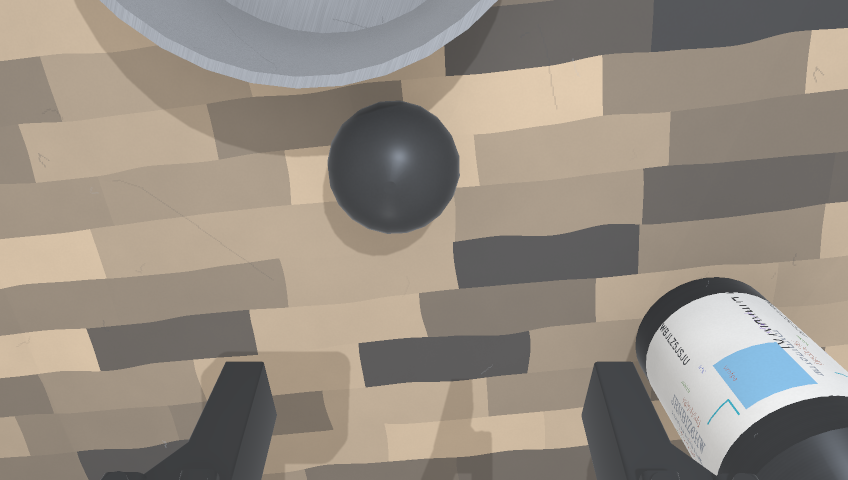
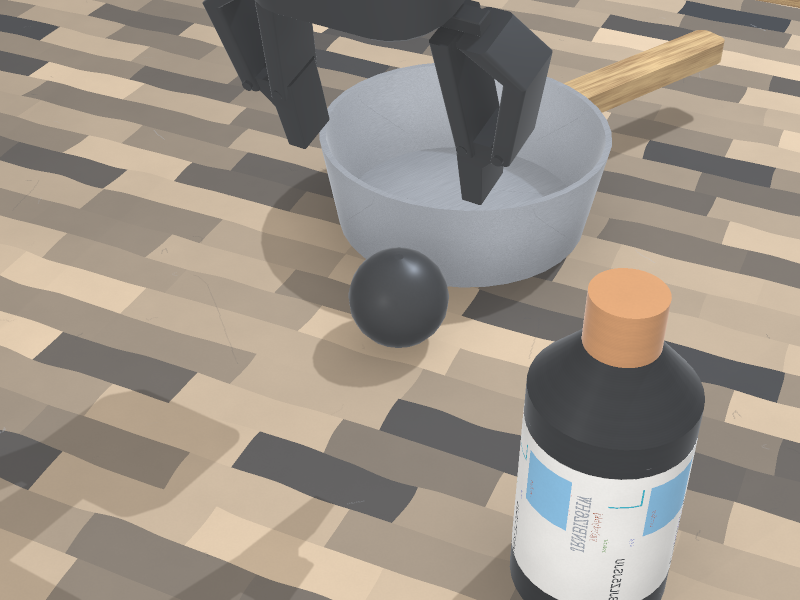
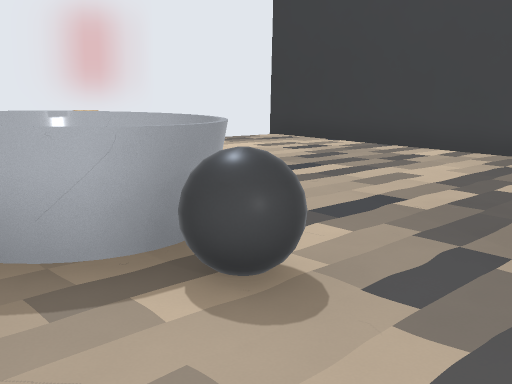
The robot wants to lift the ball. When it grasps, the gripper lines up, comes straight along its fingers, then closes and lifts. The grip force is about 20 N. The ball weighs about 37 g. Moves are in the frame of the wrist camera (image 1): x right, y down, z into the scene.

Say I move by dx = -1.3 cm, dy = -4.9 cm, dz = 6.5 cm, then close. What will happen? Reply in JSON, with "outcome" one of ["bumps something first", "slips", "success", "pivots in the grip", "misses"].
{"outcome": "slips"}

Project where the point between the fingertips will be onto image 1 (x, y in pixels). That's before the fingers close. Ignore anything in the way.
(390, 202)

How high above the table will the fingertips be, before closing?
4.4 cm

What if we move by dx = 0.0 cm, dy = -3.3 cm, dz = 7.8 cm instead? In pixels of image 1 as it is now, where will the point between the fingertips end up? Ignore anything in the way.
(427, 249)

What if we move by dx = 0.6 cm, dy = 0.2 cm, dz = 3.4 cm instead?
(449, 366)

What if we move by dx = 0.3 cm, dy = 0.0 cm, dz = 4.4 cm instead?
(438, 355)

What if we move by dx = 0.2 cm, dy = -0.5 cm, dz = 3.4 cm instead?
(433, 346)

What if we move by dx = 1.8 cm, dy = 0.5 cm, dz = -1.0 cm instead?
(511, 421)

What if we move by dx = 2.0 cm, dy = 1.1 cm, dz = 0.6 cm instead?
(506, 426)

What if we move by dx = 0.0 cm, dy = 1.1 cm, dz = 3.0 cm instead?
(427, 404)

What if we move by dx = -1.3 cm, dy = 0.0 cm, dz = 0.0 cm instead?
(375, 390)
